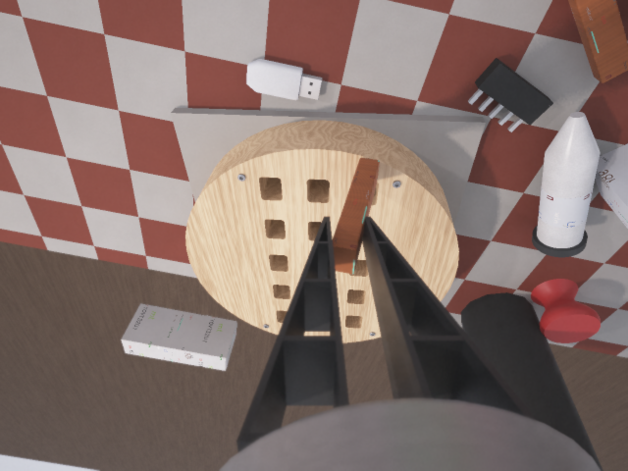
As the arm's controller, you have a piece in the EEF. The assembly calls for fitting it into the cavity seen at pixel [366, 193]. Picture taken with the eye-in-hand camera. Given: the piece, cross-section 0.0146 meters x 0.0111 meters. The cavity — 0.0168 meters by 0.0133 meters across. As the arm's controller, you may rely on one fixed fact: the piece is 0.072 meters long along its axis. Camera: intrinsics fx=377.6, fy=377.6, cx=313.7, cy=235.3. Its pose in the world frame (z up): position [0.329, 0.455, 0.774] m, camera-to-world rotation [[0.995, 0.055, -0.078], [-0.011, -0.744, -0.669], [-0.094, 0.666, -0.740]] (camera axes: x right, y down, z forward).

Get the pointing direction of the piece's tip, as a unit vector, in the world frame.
[0.16, 0.00, -0.99]

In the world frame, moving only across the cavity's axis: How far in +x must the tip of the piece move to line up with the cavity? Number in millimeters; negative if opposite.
0.2

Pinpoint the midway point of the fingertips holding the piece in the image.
[346, 230]

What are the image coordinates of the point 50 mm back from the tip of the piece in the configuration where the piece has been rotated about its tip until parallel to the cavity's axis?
[369, 229]

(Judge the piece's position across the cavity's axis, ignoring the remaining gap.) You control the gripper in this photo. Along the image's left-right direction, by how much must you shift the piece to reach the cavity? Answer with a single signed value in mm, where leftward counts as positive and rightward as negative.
+1.4 mm

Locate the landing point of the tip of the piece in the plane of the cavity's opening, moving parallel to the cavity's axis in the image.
[368, 169]

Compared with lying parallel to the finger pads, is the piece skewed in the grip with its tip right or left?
Right

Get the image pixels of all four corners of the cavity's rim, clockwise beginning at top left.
[355, 181], [379, 182], [376, 205], [354, 204]

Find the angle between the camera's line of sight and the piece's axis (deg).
32 deg

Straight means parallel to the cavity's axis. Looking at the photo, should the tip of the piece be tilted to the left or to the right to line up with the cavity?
To the left.

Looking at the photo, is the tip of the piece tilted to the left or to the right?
To the right.

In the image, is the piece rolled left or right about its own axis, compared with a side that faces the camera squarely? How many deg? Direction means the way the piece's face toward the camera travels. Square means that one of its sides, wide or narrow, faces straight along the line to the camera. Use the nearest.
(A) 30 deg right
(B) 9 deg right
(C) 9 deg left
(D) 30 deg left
C

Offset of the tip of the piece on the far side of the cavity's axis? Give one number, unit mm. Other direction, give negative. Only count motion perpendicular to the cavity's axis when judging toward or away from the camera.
-16.5

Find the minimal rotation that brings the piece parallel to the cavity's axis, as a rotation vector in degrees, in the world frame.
[0, 9, 0]

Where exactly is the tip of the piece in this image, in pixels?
[368, 170]

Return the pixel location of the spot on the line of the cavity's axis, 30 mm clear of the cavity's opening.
[366, 226]

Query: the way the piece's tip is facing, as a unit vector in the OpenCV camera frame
[0.26, -0.65, 0.72]

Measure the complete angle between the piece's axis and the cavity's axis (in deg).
9 deg
